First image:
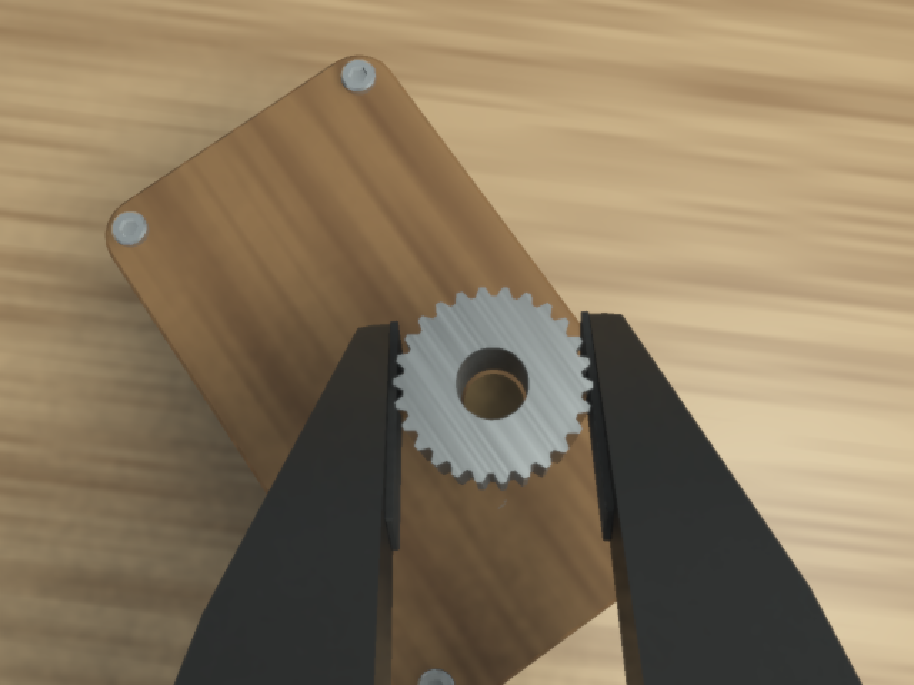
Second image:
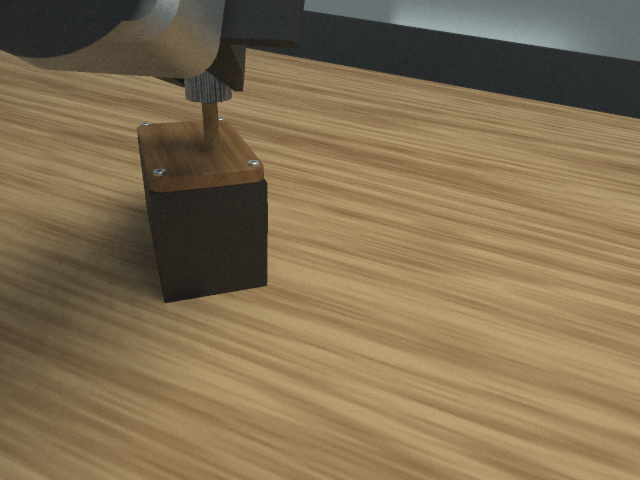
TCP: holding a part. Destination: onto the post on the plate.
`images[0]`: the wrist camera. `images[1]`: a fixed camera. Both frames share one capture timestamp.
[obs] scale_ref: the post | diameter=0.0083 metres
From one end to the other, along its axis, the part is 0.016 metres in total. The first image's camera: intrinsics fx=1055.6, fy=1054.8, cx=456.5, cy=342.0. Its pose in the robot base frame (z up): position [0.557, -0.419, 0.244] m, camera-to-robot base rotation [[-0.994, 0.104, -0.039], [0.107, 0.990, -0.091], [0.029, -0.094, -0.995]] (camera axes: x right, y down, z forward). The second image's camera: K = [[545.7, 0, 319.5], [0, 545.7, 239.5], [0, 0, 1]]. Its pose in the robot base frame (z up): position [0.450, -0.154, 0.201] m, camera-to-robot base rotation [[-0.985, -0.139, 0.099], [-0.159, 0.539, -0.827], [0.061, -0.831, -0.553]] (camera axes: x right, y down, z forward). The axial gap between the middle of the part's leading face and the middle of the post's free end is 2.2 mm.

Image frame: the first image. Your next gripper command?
It's lined up and straight, so push it straight on.
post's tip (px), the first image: [493, 403]
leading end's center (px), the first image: [493, 401]
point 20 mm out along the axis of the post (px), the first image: [492, 380]
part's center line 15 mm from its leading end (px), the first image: [492, 384]
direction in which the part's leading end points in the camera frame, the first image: [0.04, 0.19, 0.98]
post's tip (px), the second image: [209, 102]
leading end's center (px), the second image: [209, 98]
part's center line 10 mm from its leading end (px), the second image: [207, 78]
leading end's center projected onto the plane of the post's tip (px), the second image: [209, 102]
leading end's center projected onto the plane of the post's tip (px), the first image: [493, 404]
